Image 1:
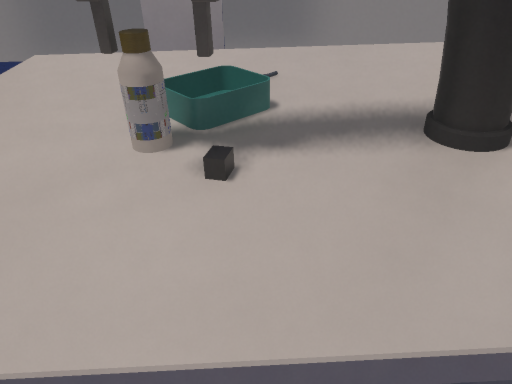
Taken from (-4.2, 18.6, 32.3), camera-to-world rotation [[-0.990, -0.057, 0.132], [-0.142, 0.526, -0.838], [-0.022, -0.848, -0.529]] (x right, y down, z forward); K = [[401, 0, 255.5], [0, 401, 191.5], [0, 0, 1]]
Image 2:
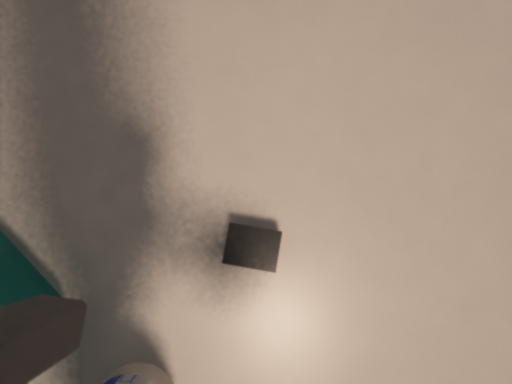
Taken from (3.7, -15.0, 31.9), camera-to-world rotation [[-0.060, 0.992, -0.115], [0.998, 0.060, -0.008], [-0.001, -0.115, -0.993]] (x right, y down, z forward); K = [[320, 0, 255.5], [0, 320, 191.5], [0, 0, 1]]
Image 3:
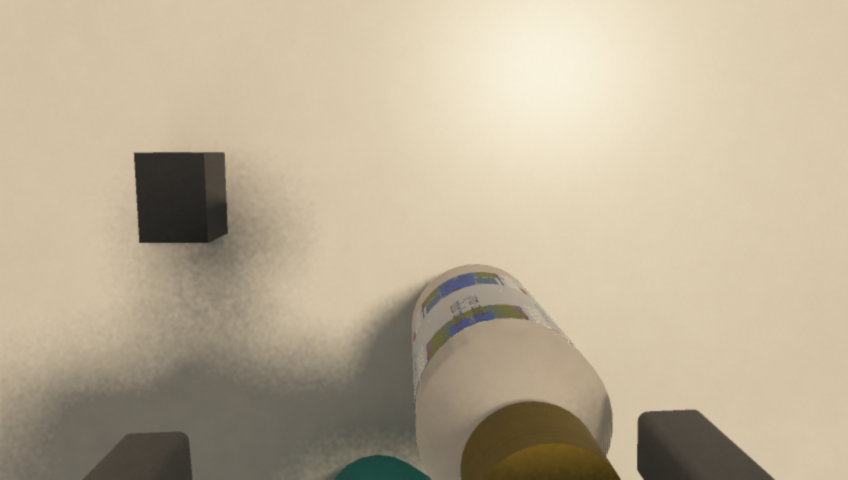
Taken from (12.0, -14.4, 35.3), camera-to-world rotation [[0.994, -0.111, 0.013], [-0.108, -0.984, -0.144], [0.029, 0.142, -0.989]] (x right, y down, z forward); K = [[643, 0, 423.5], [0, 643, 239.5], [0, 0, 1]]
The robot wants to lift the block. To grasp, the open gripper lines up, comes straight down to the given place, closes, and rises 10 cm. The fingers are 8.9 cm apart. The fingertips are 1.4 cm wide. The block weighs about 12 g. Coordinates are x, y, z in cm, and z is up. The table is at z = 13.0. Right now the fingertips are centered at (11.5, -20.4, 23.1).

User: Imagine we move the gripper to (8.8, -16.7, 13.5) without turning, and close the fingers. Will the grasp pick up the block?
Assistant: No.

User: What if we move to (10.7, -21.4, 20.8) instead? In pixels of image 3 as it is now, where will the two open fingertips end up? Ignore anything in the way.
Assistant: (198, 458) and (570, 442)

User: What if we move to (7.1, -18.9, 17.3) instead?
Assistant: (95, 330) and (407, 318)
